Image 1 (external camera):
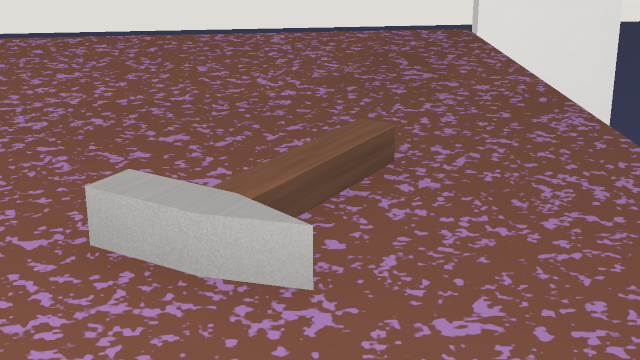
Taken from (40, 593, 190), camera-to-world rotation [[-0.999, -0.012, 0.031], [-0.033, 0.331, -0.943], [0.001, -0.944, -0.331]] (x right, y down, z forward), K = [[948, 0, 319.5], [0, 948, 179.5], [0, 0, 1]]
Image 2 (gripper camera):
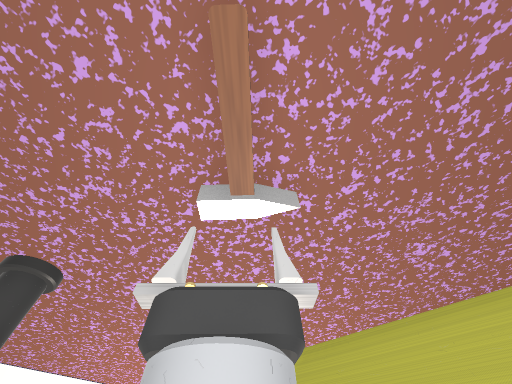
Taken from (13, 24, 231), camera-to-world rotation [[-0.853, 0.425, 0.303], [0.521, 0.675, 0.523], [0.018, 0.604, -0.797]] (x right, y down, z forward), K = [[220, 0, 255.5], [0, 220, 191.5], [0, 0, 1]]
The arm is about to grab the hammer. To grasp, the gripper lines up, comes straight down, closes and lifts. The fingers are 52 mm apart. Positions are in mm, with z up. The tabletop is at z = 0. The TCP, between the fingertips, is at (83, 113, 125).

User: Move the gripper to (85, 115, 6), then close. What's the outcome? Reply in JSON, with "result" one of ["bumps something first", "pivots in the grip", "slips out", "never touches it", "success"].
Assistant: {"result": "pivots in the grip"}
